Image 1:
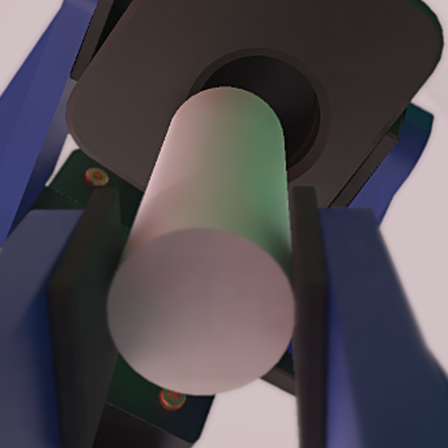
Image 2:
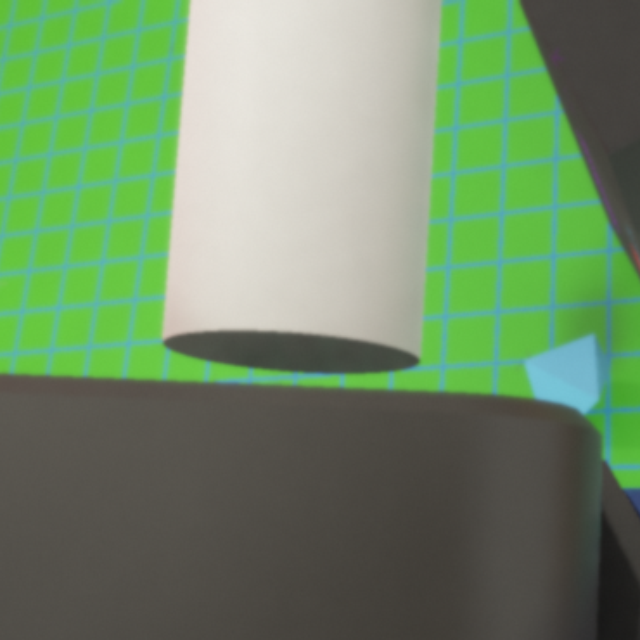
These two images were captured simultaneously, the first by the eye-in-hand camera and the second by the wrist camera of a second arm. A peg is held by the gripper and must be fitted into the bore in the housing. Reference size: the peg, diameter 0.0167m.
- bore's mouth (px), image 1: (257, 120)
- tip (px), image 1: (225, 143)
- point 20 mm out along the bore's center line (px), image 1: (256, 163)
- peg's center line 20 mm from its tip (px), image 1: (218, 194)
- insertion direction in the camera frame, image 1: [-0.02, -0.29, 0.96]
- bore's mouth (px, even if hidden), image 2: (333, 425)
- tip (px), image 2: (291, 354)
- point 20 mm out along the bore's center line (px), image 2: (351, 142)
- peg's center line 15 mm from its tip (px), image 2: (307, 130)
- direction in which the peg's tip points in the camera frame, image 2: [-0.07, 0.99, -0.11]
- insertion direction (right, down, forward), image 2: [-0.06, 0.99, -0.12]
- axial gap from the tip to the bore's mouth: 4.0 mm
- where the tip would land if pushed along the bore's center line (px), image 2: (287, 415)
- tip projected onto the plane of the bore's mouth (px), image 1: (226, 135)

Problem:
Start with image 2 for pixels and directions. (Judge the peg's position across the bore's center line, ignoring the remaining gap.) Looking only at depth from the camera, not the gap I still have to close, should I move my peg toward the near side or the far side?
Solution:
Toward the far side.

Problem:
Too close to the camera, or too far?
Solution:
Too close.

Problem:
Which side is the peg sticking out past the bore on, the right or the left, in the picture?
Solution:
left

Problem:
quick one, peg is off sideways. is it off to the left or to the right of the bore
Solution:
to the left
